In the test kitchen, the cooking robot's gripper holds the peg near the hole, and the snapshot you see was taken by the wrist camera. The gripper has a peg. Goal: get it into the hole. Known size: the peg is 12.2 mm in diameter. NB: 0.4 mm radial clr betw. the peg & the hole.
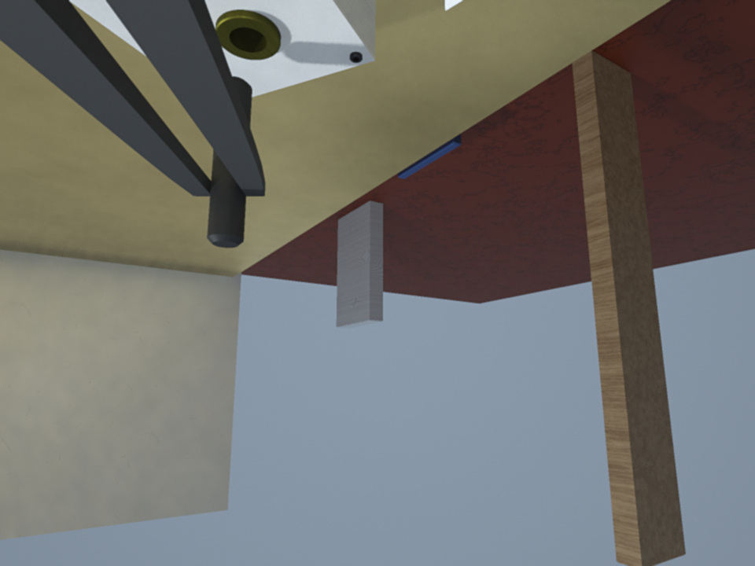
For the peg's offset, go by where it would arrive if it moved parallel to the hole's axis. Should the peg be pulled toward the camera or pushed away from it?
pulled

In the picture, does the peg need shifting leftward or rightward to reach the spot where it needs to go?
It needs shifting rightward.

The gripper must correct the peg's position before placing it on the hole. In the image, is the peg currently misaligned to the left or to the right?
To the left

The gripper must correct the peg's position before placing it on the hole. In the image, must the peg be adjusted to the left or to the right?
To the right
